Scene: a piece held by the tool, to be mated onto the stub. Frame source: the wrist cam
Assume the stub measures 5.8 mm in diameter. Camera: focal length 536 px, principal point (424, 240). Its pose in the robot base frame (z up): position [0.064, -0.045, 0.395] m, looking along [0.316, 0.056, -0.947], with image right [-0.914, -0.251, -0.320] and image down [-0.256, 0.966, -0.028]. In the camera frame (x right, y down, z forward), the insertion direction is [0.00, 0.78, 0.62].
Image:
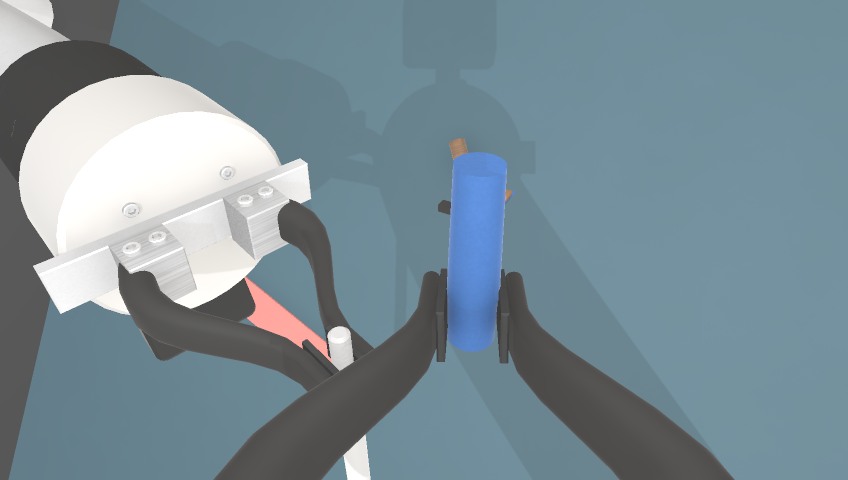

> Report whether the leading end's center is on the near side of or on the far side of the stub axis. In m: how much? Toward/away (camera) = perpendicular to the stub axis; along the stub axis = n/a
Near side, 0.0034 m
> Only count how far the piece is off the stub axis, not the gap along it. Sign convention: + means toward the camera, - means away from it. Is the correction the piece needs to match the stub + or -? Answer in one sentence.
The correction is -.
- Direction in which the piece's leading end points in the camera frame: [0.01, 0.81, 0.59]
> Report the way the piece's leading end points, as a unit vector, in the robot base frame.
[-0.03, 0.81, -0.59]
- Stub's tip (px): (338, 332)
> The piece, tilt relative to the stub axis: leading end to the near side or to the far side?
Near side
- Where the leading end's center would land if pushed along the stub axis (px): (470, 338)
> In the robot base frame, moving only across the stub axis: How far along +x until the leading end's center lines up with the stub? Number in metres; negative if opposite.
+0.0311
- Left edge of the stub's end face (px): (330, 332)
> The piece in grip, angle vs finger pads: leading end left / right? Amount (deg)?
Left, 2 degrees
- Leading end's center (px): (470, 334)
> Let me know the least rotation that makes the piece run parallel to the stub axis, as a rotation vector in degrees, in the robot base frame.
[-2, -1, -1]
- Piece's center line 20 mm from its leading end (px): (474, 272)
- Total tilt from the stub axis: 2 degrees
